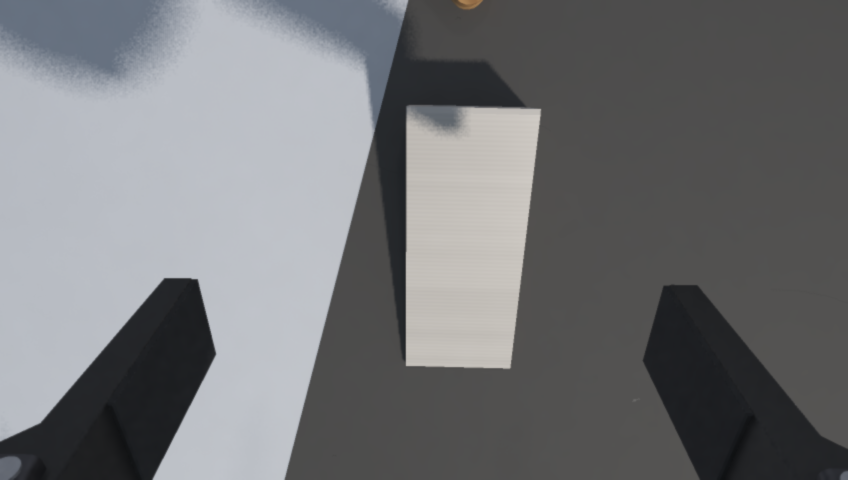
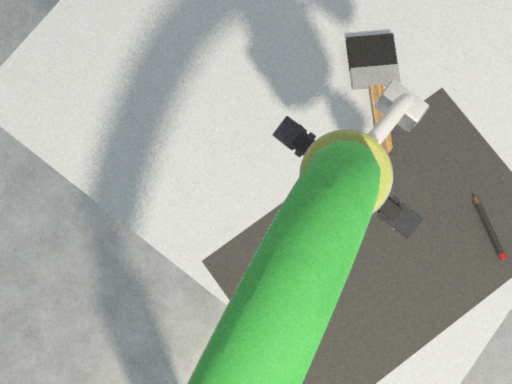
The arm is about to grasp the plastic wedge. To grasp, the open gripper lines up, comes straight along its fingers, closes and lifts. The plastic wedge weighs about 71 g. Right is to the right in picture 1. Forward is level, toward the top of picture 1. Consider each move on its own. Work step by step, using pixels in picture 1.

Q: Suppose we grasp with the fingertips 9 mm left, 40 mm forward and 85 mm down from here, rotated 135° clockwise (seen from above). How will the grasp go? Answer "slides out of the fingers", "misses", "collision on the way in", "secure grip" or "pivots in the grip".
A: Open fingertips: [312, 213] and [510, 15]
Their height above the table: 20 mm
Way in: clear.
The fingers overlap it by 8 mm from their tips.
They meet a corner or a slope.
That's too steep for friction to hold.
Answer: slides out of the fingers

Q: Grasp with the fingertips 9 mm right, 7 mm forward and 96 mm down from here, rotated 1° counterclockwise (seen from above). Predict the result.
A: Open fingertips: [326, 204] and [580, 204]
Their height above the table: 10 mm
Way in: clear.
The fingers overlap it by 10 mm from their tips.
Width at the pads: 45 mm
Once gripped, the pads press on it head-on.
Weight: about 71 g
Center of mass: [465, 213]
The pads can hold that.
Answer: It's held firmly, and lifts cleanly.
